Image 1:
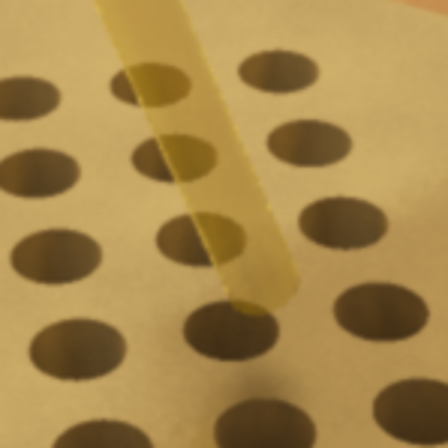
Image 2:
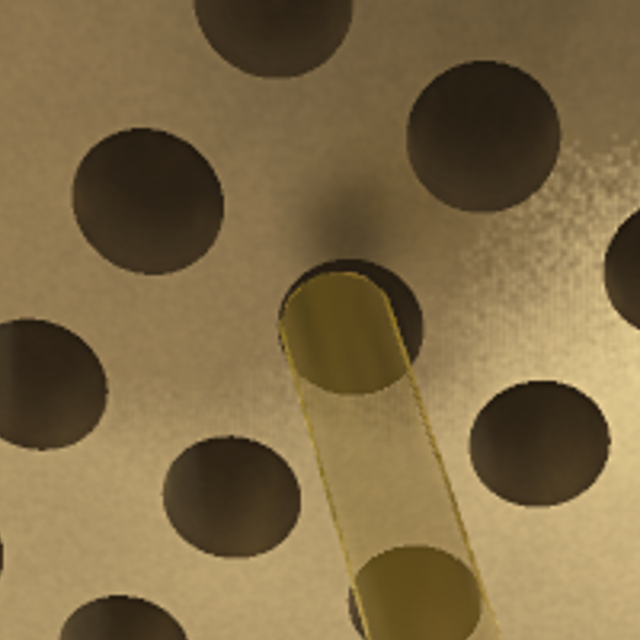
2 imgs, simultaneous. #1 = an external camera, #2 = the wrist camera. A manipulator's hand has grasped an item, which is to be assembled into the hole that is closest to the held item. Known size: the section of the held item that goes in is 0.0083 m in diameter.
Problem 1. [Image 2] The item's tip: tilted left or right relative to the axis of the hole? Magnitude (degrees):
Left, 15 degrees

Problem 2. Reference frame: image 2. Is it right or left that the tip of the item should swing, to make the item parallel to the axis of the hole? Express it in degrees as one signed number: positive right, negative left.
+15

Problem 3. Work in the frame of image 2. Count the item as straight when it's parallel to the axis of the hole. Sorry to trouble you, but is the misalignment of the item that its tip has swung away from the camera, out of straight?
No

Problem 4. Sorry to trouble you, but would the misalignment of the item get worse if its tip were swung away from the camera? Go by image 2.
No

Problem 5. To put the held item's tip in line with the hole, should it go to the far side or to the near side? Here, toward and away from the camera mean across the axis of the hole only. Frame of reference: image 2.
Far side

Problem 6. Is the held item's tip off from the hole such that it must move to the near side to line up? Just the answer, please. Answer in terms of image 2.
No

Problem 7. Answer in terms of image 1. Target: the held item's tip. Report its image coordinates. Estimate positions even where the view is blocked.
[267, 293]

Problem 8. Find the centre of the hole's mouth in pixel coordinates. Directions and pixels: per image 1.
[231, 330]

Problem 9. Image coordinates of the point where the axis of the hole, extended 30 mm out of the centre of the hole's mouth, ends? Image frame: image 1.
[234, 115]

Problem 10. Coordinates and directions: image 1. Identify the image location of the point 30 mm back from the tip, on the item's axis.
[173, 80]

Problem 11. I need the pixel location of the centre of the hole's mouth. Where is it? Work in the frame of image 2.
[350, 328]

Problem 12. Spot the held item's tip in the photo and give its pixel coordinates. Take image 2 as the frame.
[333, 313]

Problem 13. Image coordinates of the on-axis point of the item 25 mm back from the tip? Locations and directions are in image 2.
[408, 554]

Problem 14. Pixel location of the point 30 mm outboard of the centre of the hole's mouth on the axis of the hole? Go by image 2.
[335, 521]

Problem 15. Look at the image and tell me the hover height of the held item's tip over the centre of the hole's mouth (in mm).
7.6 mm

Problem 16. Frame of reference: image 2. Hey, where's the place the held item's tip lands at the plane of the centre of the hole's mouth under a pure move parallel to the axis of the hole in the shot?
[337, 271]

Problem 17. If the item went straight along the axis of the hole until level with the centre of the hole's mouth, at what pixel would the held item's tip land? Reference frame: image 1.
[265, 344]
